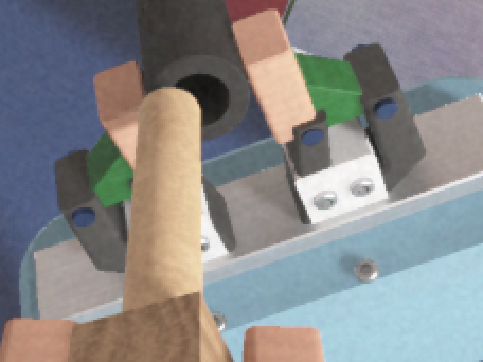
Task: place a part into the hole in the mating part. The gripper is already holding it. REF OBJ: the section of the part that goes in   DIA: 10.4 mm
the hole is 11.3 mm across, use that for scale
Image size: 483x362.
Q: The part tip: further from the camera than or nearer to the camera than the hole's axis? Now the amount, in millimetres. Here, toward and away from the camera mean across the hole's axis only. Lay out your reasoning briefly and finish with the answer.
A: Tip at [169, 110], hole at [198, 100]
Gap along the axis ≈ 4.2 mm
Pushed straight in, it lands at [167, 96]
Its miss has a component of 8.8 px nearer to the camera
Scale that way ≈ 4.75 px/mm
Offset = 8.8 / 4.75 = 1.9 mm
=> 1.9 mm nearer
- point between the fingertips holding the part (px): [162, 356]
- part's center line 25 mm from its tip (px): [166, 202]
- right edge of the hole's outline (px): [230, 95]
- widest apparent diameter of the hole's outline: 64 px
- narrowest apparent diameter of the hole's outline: 53 px
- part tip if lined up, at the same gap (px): [201, 113]
